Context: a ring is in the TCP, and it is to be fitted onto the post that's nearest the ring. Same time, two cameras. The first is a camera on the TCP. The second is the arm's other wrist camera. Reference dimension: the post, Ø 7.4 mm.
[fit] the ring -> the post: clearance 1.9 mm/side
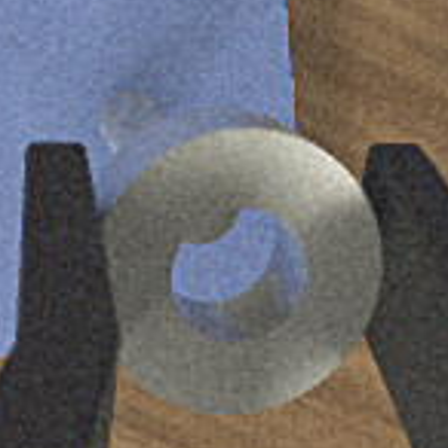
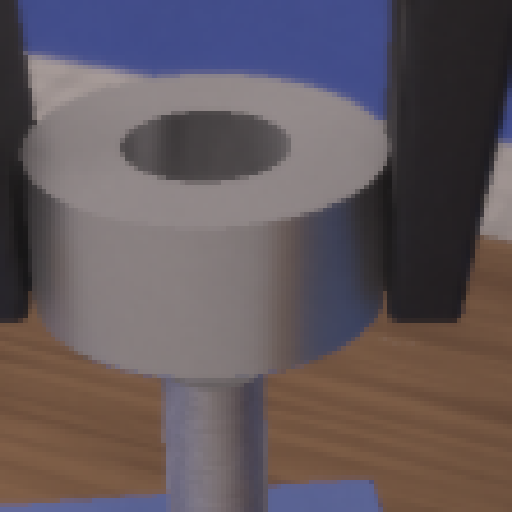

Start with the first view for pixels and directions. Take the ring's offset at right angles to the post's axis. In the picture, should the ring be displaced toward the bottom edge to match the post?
No
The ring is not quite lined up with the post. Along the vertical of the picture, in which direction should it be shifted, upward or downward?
Upward
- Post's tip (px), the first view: (200, 205)
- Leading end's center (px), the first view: (213, 241)
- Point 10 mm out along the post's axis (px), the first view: (222, 233)
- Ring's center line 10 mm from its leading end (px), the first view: (238, 273)
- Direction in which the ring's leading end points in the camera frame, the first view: [0.01, -0.16, 0.99]
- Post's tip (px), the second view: (213, 363)
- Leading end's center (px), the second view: (210, 292)
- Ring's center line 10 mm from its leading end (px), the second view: (206, 155)
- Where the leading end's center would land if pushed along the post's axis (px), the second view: (212, 374)
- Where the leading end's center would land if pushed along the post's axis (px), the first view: (199, 223)
